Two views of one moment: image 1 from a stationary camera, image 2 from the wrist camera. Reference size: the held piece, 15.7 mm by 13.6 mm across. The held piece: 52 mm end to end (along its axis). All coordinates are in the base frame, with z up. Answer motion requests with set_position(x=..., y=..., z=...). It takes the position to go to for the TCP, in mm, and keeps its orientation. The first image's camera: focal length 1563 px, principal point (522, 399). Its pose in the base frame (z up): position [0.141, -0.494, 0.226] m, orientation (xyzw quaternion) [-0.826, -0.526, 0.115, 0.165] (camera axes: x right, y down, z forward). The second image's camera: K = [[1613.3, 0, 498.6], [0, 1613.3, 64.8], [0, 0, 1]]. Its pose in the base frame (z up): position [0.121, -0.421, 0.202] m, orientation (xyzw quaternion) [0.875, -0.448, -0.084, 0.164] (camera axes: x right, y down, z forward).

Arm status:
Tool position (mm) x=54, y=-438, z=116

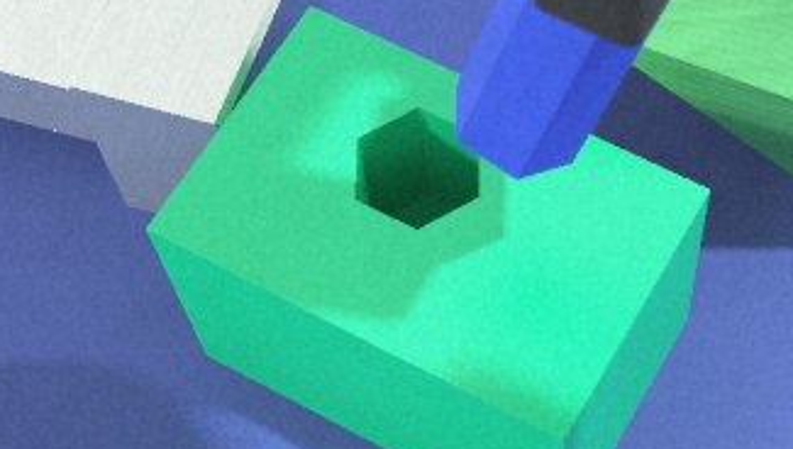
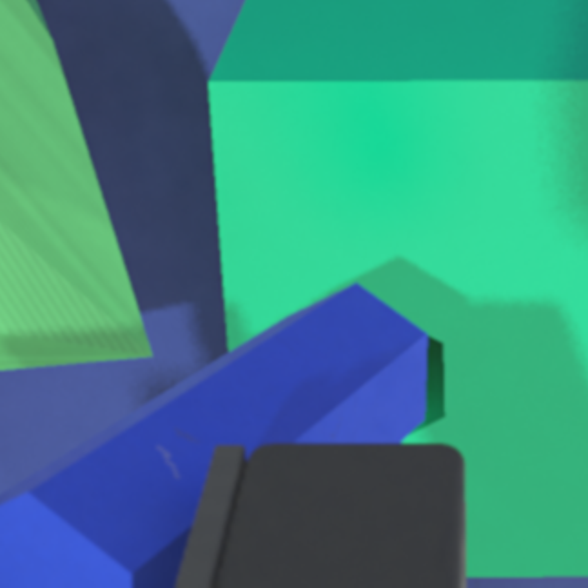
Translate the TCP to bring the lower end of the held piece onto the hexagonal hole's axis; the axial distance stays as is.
set_position(x=41, y=-446, z=116)

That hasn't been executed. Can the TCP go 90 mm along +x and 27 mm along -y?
set_position(x=144, y=-465, z=116)
